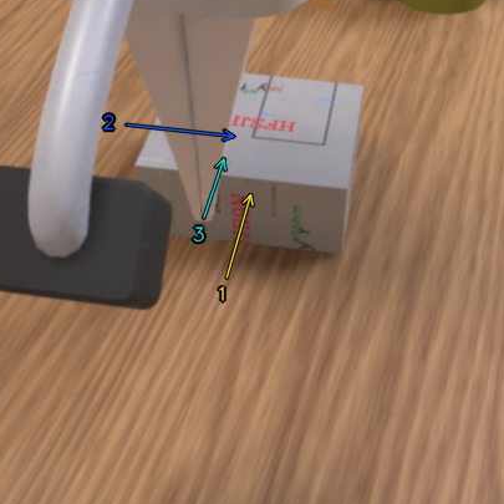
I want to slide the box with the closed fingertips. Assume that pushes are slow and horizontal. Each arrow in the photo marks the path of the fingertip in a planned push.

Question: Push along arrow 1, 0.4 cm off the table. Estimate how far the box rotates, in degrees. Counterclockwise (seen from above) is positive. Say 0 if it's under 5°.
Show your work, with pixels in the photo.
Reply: The push goes from (226, 278) to (250, 194).
In the photo, it goes mostly up.
The center of mass is at (257, 156). Projected to the push's height, it's at (257, 181).
The push's line passes through the center of mass.
Pushing up, through the center of mass, slides it with almost no turn.
Answer: 0
